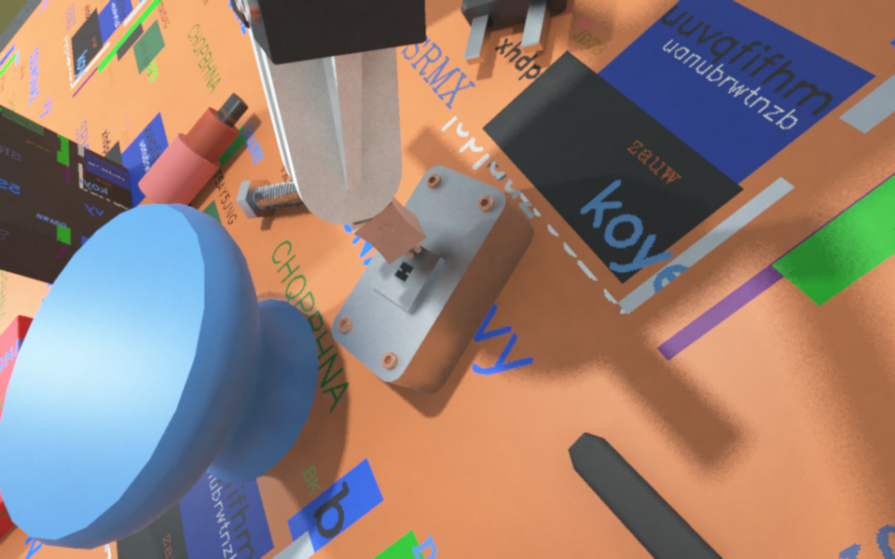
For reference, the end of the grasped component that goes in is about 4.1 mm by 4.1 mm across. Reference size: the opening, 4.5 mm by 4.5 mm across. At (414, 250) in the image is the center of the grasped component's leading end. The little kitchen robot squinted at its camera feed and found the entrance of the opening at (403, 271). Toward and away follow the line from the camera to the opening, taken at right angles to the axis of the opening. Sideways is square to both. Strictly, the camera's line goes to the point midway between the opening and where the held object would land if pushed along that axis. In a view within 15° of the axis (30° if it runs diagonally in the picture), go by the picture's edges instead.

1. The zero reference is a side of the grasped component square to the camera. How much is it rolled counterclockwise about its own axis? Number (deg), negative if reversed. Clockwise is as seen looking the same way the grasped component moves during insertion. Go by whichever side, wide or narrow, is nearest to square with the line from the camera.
-16
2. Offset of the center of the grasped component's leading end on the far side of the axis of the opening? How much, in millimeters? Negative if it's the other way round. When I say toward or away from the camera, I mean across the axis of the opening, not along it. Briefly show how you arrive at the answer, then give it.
Tip at (414, 250), opening at (403, 271)
Gap along the axis ≈ 1.1 mm
Pushed straight in, it lands at (416, 251)
Its miss has a component of 0.2 px toward the camera
Scale that way ≈ 2.7 px/mm
Offset = 0.2 / 2.7 = 0.1 mm
Answer: -0.1
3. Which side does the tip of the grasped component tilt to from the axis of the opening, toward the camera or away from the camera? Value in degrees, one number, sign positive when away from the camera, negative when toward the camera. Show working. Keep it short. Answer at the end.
If it were straight, the grasped component would be seen about 41° from end-on
It's seen about 50° from end-on
Its back end leans 50 - 41 = 9° away from the camera, so its tip points toward the camera
Answer: -9
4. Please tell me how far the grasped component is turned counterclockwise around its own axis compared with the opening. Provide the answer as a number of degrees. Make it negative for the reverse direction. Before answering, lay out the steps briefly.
Across its tip, its midline runs from (408, 254) to (419, 246)
Matched to the opening, that would run from (409, 256) to (418, 244)
So it's rolled about 25° clockwise
Answer: -25
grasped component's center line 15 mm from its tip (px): (381, 219)
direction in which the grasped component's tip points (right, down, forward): [0.51, 0.49, 0.71]
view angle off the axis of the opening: 41°
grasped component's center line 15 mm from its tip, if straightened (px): (382, 228)
